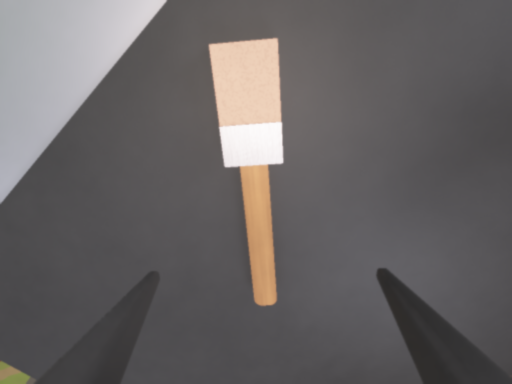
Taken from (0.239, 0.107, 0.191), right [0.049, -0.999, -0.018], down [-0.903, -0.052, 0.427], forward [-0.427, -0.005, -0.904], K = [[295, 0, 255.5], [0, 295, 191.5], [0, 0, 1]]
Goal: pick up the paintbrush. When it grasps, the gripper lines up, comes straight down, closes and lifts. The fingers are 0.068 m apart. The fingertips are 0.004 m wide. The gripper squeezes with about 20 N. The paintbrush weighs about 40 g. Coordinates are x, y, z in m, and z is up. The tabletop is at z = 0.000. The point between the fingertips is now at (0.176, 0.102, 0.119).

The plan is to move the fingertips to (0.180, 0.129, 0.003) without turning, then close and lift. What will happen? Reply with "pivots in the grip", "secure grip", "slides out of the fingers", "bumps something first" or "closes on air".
bumps something first

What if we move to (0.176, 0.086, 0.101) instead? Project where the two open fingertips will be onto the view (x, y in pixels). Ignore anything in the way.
(219, 244) and (404, 241)

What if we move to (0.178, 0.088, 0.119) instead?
(203, 272) and (423, 269)
